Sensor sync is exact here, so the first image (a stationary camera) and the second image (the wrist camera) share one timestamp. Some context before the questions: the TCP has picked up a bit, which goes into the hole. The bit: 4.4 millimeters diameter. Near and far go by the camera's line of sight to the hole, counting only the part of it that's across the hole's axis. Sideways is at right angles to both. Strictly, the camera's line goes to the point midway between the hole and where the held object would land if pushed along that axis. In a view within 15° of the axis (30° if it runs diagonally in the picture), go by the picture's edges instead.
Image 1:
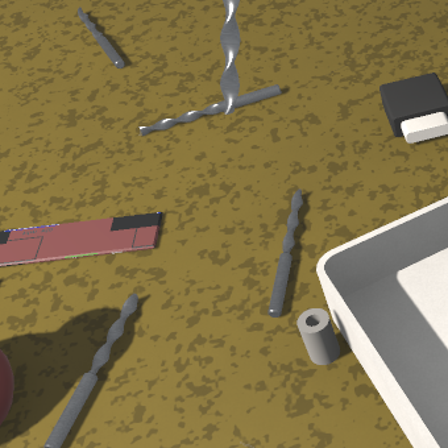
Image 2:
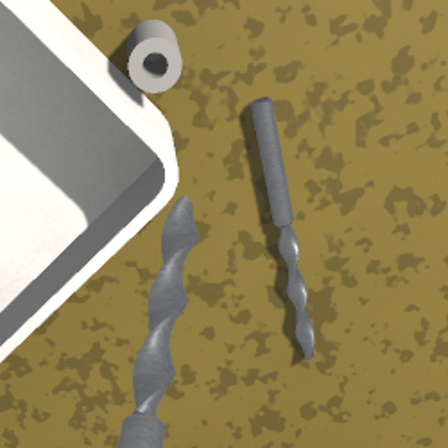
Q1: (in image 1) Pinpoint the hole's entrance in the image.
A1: (313,320)

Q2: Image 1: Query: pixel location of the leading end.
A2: (229,111)

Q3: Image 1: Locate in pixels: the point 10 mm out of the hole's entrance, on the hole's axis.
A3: (305,300)

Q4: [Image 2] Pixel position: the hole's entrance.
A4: (155,65)

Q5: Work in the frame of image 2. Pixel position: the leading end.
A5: (185,210)

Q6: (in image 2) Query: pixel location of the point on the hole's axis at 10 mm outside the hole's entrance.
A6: (157,78)

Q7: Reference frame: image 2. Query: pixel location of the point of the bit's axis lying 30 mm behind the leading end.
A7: (149,395)

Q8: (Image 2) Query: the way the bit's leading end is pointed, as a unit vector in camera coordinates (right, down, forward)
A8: [0.19, -0.76, 0.62]

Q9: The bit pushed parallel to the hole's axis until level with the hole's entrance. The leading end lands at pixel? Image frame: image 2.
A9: (157,56)

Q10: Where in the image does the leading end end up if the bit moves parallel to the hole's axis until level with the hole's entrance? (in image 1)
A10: (309,324)

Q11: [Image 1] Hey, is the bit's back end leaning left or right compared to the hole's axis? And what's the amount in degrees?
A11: right, 19 degrees

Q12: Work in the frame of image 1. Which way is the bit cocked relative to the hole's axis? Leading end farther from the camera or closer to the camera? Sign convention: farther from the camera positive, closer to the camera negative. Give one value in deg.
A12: -9

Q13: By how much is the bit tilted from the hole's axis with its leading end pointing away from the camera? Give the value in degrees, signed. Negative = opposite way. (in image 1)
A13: -9

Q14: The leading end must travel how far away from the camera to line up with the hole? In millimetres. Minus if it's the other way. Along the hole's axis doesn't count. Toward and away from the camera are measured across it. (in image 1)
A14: 1.1

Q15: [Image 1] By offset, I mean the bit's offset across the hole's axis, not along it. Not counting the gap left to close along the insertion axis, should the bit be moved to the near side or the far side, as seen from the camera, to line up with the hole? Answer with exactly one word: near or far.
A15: far

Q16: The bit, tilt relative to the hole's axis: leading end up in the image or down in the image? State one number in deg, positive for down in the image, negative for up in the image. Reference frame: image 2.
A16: -19
